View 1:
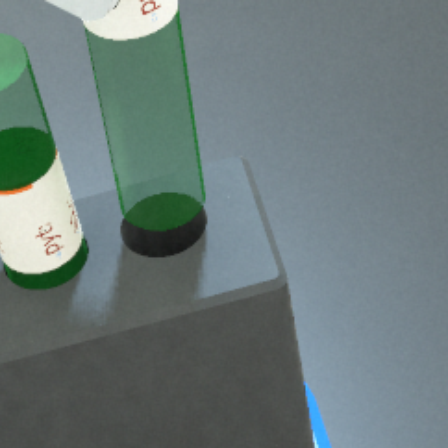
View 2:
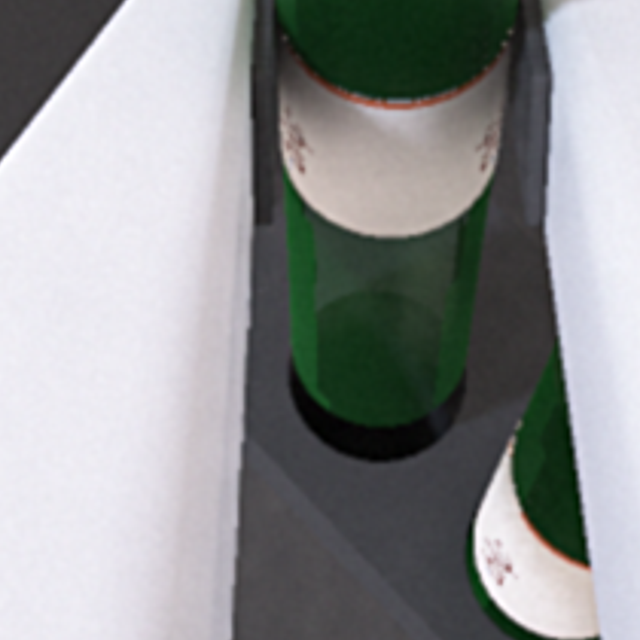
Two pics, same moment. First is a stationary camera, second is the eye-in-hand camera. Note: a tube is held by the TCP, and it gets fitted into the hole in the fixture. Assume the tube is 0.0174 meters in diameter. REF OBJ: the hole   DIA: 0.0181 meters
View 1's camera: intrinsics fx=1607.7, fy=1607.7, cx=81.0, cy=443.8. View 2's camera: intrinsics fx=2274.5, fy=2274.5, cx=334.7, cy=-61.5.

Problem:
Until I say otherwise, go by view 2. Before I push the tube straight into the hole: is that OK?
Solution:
Not yet. Swing the tube's rear end 4.2 degrees right, pivoting on its tip. Move the tube 0.6 mm right and 0.9 mm to the near side. Then guide it straight in.
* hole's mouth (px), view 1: (163, 224)
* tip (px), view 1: (163, 204)
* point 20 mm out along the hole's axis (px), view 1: (146, 154)
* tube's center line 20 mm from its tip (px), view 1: (150, 127)
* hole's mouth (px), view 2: (377, 375)
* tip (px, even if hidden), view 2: (379, 343)
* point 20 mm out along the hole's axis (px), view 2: (397, 301)
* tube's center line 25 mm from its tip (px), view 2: (384, 244)
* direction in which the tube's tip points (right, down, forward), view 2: [0.00, 0.51, 0.86]
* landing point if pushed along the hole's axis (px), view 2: (374, 365)
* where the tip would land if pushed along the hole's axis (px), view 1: (168, 224)
